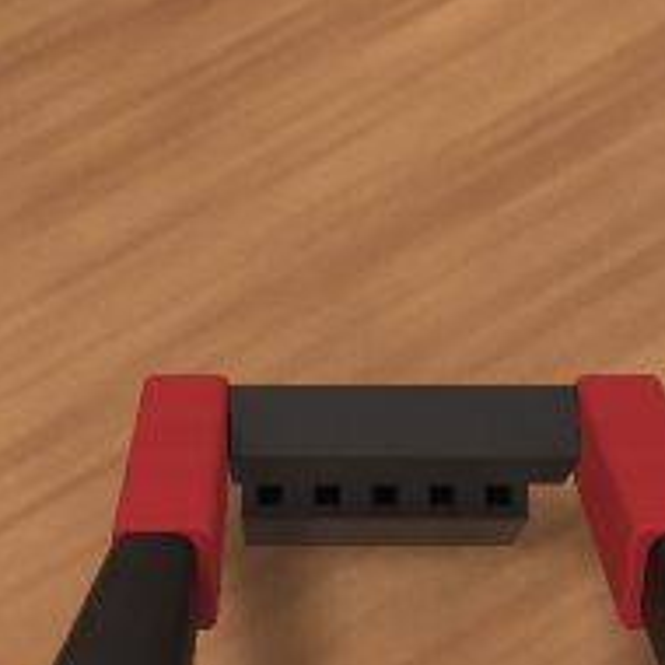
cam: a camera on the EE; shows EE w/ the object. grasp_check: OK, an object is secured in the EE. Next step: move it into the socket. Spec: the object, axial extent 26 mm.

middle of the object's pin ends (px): (390,476)
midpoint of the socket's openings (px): (384,492)
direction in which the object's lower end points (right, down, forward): [0.00, 0.28, 0.96]
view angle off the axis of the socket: 15°
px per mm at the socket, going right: 7.2
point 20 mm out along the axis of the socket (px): (393,453)
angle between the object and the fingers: 44°

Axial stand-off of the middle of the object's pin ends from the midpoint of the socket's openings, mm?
Can't tell exactly when looking along the axis: about 0 to 12 mm. A look from the side would settle it.
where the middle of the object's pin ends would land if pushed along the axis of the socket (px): (387,492)
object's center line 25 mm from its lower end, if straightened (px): (403,421)
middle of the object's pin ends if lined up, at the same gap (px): (388,475)
